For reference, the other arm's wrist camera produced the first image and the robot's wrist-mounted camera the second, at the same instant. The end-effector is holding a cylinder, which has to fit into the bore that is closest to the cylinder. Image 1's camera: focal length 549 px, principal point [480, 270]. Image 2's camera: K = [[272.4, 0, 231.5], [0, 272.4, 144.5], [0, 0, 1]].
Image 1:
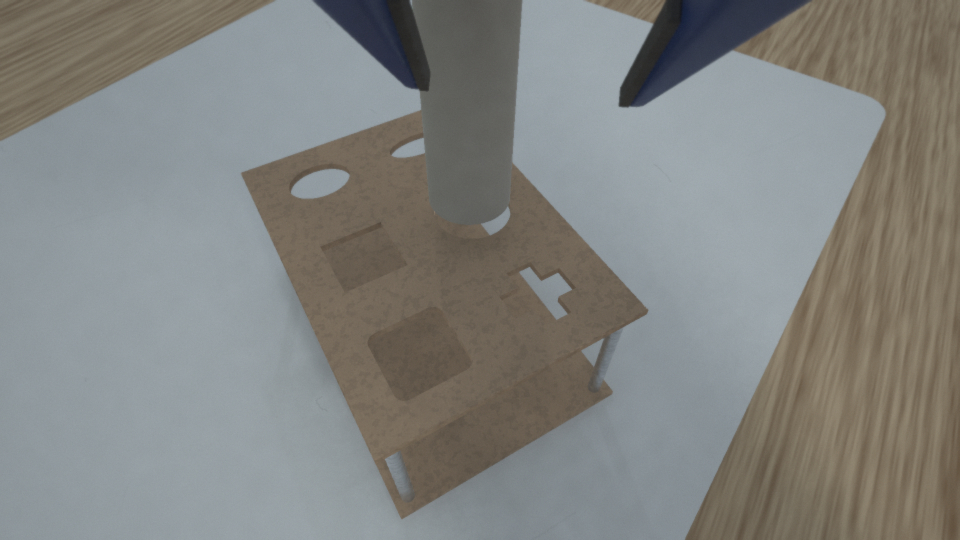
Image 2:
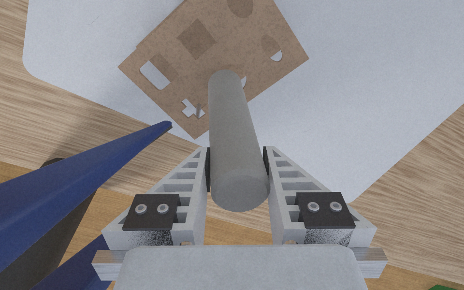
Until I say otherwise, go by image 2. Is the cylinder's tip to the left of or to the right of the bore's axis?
Left

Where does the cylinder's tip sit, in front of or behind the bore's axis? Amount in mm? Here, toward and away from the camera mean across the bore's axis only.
In front, 0.2 mm

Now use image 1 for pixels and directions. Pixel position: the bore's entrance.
[472, 209]

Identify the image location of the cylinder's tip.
[469, 200]

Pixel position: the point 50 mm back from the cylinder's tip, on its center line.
[467, 65]

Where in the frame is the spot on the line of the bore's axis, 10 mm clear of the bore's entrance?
[471, 189]

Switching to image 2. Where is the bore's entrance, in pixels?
[230, 80]

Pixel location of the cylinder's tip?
[224, 84]

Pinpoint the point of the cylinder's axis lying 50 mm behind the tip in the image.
[229, 114]

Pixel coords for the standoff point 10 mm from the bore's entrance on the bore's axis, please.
[230, 85]

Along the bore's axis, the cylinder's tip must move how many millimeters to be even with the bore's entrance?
9.6 mm

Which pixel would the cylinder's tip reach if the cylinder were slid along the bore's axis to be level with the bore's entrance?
[224, 80]

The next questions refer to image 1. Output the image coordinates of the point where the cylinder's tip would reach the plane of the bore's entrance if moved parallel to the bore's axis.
[470, 219]

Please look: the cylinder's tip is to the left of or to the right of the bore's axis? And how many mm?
Left, 0.9 mm

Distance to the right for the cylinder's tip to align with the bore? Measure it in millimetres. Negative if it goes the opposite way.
0.9

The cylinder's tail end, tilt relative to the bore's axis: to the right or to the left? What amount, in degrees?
Right, 1°

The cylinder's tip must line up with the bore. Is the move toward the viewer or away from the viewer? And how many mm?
Away, 4.9 mm

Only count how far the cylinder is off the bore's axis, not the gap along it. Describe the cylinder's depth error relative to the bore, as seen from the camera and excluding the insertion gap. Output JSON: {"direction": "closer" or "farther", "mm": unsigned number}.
{"direction": "closer", "mm": 4.9}
